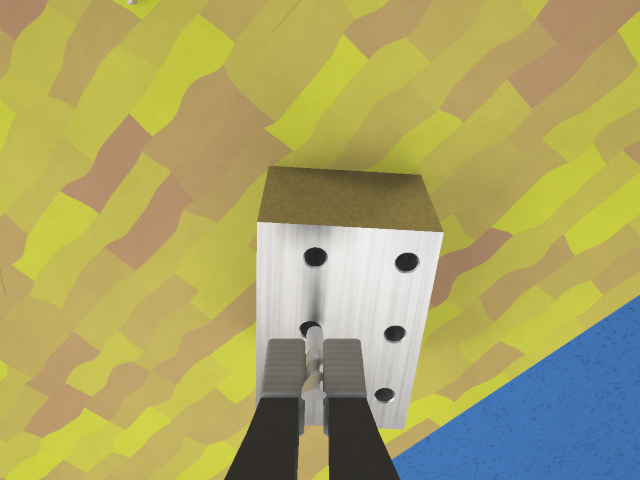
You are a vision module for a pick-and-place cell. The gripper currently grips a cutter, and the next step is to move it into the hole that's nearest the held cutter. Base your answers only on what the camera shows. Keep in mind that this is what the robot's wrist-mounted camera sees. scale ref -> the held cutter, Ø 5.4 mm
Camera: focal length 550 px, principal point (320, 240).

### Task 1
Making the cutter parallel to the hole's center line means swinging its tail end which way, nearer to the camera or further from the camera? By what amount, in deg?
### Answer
28° further

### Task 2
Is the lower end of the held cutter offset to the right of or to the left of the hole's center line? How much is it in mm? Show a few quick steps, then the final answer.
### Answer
Leading end at (315, 334), hole at (310, 330)
Gap along the axis ≈ 3.4 mm
Pushed straight in, it lands at (315, 327)
Its miss has a component of 4.9 px to the right
Scale that way ≈ 3.08 px/mm
Offset = 4.9 / 3.08 = 1.6 mm
Answer: 1.6 mm right

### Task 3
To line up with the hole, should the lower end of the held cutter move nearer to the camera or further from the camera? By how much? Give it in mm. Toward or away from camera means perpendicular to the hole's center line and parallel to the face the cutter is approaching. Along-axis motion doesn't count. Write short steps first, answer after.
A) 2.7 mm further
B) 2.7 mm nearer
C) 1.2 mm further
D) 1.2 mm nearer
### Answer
Leading end at (315, 334), hole at (310, 330)
Gap along the axis ≈ 3.4 mm
Pushed straight in, it lands at (315, 327)
Its miss has a component of 3.0 px nearer to the camera
Scale that way ≈ 2.41 px/mm
Offset = 3.0 / 2.41 = 1.2 mm
Answer: C
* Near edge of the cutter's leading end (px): (315, 327)
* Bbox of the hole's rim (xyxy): [300, 322, 320, 338]
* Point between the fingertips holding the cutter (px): (314, 358)
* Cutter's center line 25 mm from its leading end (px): (314, 353)
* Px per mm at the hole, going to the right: 3.1
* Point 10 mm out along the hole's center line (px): (309, 351)
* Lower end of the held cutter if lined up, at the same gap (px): (310, 337)
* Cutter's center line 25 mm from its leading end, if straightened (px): (314, 392)
